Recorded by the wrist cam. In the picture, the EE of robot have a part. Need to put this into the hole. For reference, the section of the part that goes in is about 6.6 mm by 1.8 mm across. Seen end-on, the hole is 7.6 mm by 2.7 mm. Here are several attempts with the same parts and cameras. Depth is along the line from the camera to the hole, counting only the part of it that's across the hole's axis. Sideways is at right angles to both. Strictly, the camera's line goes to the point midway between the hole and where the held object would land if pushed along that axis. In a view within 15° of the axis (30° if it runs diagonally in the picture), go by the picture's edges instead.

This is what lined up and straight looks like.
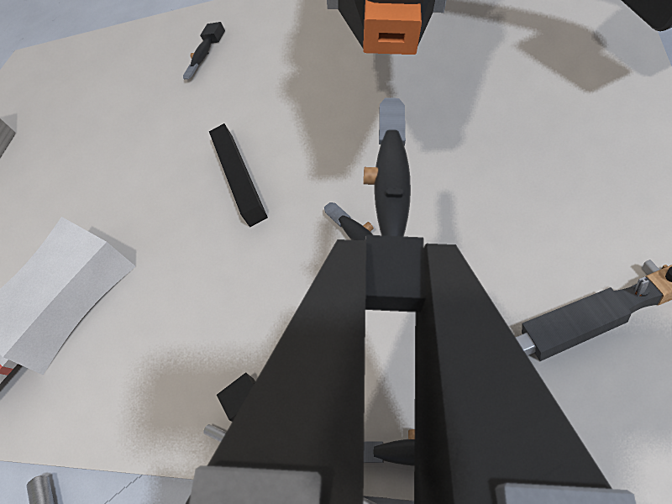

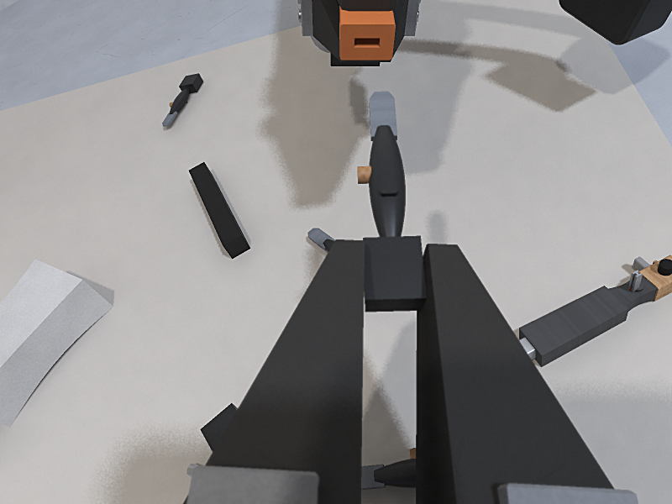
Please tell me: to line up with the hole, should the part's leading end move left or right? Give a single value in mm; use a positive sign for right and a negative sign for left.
-3

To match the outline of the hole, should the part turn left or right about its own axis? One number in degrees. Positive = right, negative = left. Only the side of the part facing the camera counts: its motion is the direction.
4

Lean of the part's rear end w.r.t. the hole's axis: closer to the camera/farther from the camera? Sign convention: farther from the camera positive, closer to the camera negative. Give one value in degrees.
10
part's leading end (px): (381, 92)
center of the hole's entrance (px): (367, 42)
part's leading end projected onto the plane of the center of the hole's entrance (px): (375, 37)
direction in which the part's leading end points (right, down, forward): [-0.01, -0.89, 0.45]

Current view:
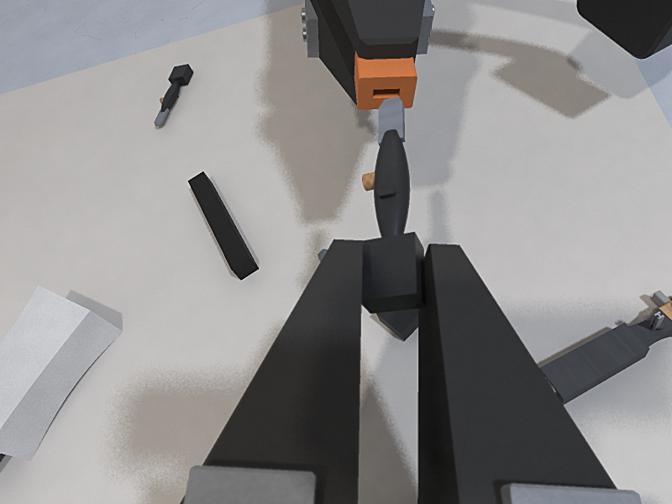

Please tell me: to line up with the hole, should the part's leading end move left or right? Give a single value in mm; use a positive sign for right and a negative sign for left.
-1

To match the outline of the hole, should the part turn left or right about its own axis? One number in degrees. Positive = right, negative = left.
24

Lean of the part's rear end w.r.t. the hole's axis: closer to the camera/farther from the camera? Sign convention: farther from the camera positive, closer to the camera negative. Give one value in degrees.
1
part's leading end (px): (391, 99)
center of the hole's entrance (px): (386, 93)
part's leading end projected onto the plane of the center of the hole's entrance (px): (388, 82)
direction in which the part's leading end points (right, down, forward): [0.05, -0.87, 0.49]

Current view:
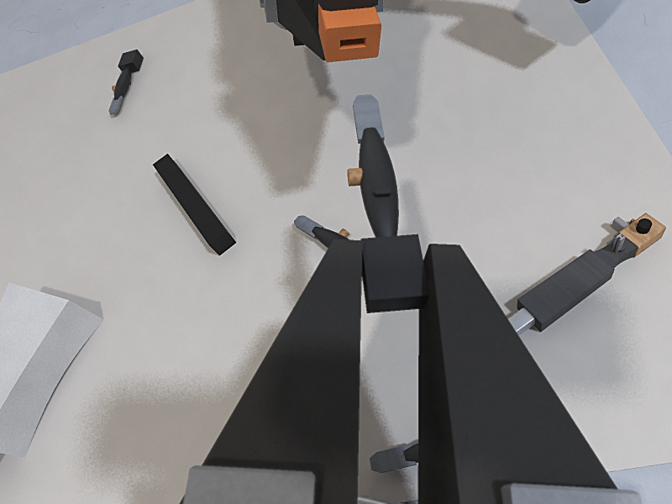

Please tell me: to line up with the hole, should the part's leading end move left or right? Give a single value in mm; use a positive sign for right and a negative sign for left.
1

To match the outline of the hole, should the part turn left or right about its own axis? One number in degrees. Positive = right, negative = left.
1

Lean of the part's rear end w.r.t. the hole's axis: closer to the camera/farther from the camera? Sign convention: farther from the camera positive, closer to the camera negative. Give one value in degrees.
1
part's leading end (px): (364, 96)
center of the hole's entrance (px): (352, 43)
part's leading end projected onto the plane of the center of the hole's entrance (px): (348, 40)
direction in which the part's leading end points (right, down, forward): [-0.09, -0.88, 0.46]

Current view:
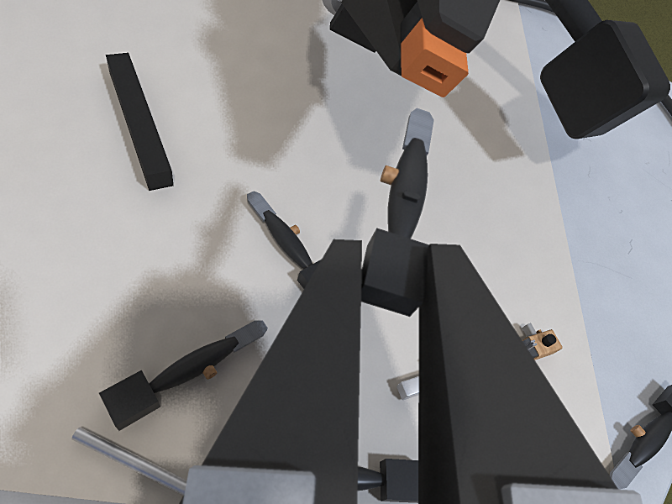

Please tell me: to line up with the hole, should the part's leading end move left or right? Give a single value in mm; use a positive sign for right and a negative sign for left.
4

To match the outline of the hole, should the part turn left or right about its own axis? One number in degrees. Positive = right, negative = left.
16

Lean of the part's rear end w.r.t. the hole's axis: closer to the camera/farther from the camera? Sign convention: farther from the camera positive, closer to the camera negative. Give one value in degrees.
-7
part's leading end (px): (422, 111)
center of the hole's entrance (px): (434, 74)
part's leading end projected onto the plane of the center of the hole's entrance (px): (421, 71)
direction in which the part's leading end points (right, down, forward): [0.22, -0.82, 0.54]

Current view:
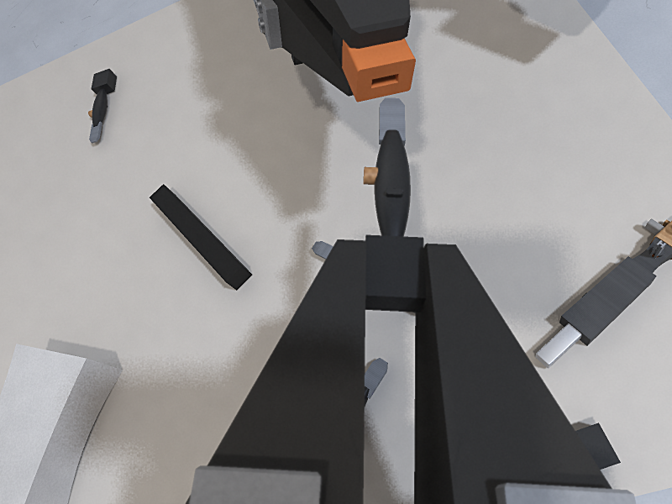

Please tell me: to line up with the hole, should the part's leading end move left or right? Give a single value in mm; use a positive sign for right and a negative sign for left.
0

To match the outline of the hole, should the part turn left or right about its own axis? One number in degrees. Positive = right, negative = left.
0

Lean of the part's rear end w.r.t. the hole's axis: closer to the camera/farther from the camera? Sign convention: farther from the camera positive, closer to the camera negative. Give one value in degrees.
-10
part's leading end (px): (391, 99)
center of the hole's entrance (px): (385, 80)
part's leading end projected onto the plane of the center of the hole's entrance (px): (385, 84)
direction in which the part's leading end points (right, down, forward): [0.05, -0.87, 0.49]

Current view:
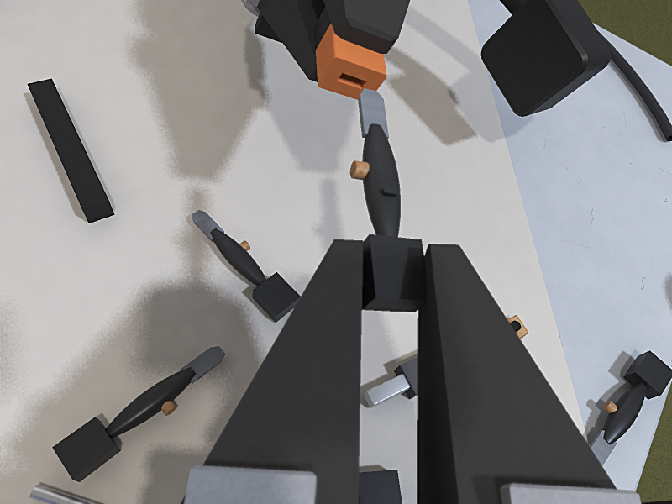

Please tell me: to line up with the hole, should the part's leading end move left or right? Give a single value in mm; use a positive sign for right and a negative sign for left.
-4

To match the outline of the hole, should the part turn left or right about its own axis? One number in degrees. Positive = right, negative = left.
8

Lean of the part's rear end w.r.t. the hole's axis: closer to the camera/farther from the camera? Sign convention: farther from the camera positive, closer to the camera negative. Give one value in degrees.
0
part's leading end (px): (369, 91)
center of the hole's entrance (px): (352, 81)
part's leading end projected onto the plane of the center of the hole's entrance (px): (367, 71)
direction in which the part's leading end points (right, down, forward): [-0.06, -0.90, 0.43]

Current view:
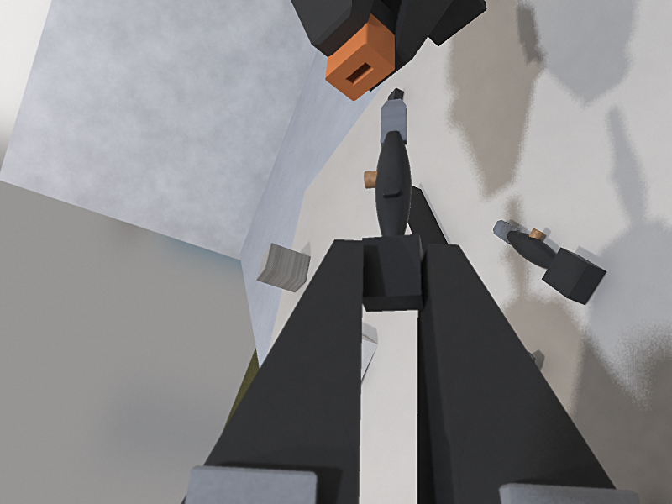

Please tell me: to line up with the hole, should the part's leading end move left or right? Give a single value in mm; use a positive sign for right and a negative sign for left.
-10

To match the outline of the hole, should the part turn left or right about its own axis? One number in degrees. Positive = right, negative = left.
-34

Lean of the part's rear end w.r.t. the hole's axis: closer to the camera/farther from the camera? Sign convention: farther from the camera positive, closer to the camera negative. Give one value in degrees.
0
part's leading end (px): (393, 100)
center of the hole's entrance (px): (359, 74)
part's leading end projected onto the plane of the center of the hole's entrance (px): (393, 85)
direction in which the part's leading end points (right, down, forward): [0.06, -0.86, 0.50]
